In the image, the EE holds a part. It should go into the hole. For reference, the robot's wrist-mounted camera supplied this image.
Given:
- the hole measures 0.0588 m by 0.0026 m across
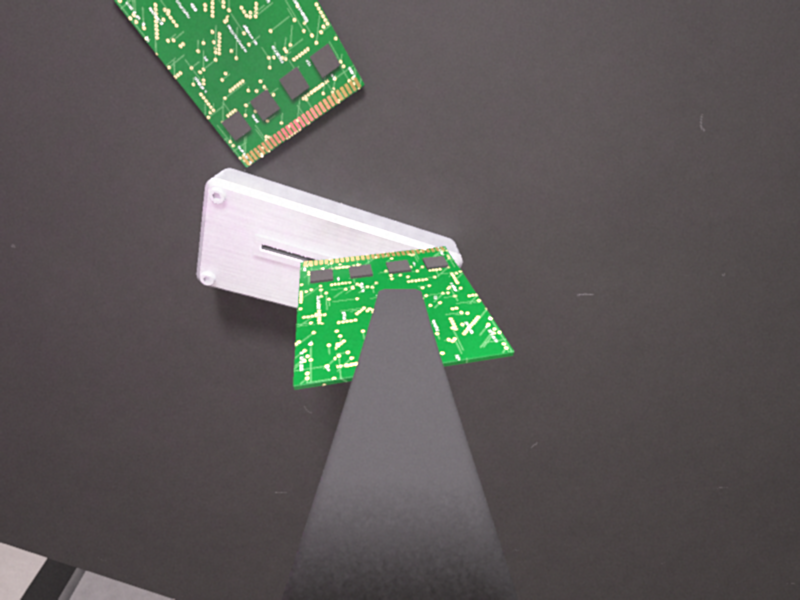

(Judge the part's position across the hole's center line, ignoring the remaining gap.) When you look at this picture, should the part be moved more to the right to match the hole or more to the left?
left

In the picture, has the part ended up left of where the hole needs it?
No

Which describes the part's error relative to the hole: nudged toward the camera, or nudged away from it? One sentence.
It's nudged toward the camera.

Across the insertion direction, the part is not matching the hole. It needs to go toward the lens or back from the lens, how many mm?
Back from the lens, 11.7 mm.

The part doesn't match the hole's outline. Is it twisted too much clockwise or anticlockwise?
anticlockwise

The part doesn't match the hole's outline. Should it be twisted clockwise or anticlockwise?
clockwise

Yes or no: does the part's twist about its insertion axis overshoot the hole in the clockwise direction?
No

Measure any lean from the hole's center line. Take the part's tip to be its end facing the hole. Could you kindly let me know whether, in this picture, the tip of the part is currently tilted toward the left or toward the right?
The tip is tilted toward the left.

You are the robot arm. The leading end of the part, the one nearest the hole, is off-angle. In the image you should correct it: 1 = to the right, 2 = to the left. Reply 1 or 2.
1
